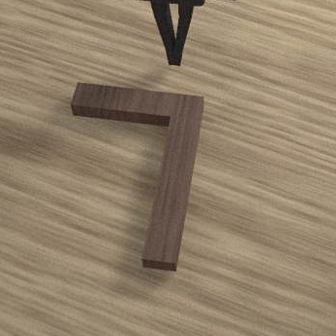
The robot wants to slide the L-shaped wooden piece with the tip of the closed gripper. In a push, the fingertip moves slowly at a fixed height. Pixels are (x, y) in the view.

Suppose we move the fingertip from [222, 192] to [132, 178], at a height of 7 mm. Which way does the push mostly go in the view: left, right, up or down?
left

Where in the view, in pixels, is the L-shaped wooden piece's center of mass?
[156, 149]

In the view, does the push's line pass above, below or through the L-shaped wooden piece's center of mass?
Below it

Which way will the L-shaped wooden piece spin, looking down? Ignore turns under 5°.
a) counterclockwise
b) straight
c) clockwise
c
